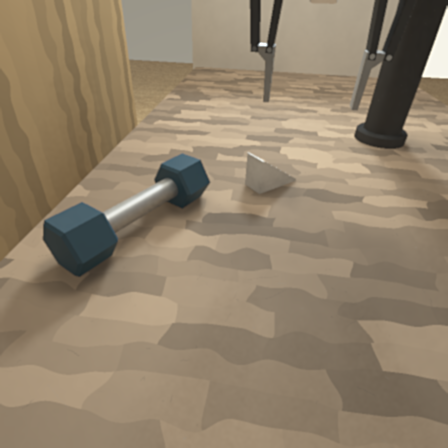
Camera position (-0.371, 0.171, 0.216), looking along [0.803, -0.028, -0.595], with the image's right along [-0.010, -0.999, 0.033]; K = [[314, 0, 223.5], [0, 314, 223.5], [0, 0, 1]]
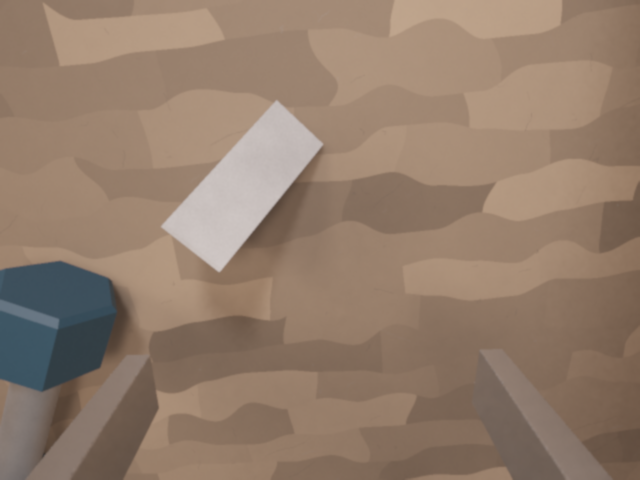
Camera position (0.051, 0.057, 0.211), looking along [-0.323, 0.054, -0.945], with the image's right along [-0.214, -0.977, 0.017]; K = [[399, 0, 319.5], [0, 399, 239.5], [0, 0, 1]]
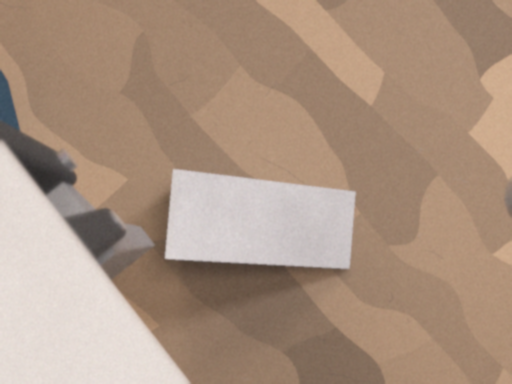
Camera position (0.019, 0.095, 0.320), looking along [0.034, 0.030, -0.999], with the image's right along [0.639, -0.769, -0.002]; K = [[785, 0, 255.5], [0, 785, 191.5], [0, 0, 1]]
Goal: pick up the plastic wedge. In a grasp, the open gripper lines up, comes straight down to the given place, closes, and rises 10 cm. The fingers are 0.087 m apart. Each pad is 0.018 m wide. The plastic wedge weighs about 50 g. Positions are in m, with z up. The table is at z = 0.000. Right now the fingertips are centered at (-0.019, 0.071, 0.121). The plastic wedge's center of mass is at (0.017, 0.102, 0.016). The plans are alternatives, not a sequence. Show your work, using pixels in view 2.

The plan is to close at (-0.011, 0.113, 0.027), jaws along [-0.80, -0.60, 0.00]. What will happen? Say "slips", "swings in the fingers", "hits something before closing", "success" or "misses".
Open fingertips: (153, 202) and (296, 309)
Their height above the table: 0.027 m
Way in: clear.
The fingers overlap it by 0.020 m from their tips.
Width at the pads: 0.031 m
Once gripped, the pads press on it about 5° from head-on.
Weight: about 50 g
Center of mass: (238, 193), 0.023 m horizontally from the middle of where it's gripped
The pads can hold that.
Answer: success

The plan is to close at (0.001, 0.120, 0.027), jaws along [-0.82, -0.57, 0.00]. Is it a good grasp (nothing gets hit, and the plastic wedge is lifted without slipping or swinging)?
Open fingertips: (130, 177) and (274, 293)
Their height above the table: 0.027 m
Way in: clear.
The fingers overlap it by 0.020 m from their tips.
Width at the pads: 0.031 m
Once gripped, the pads press on it head-on.
Weight: about 50 g
Center of mass: (238, 193), 0.022 m horizontally from the middle of where it's gripped
The pads can hold that.
Answer: Yes

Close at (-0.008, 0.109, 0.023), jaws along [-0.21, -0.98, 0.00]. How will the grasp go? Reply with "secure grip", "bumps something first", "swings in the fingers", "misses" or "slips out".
Open fingertips: (149, 248) and (324, 245)
Their height above the table: 0.023 m
Way in: clear.
The fingers overlap it by 0.024 m from their tips.
They meet a corner or a slope.
That's too steep for friction to hold.
Answer: slips out

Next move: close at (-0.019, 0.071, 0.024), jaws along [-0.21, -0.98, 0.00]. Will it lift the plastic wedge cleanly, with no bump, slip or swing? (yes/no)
Open fingertips: (227, 253) and (401, 251)
Their height above the table: 0.024 m
Way in: a finger hits the plastic wedge at (216, 263).
Answer: no

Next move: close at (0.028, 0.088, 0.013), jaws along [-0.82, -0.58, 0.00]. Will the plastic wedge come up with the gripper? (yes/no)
Open fingertips: (187, 101) and (325, 222)
Their height above the table: 0.013 m
Way in: clear.
The fingers overlap it by 0.013 m from their tips.
Width at the pads: 0.030 m
Once gripped, the pads press on it head-on.
Weight: about 50 g
Center of mass: (238, 193), 0.016 m horizontally from the middle of where it's gripped
The pads can hold that.
Answer: yes

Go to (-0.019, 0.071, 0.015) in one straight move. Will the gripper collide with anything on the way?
Path of the gripper's tip: (316, 380) to (314, 246)
Height above the table: 0.121 m to 0.015 m
After 0.075 m, a finger hits the plastic wedge at (216, 263).
Answer: Yes
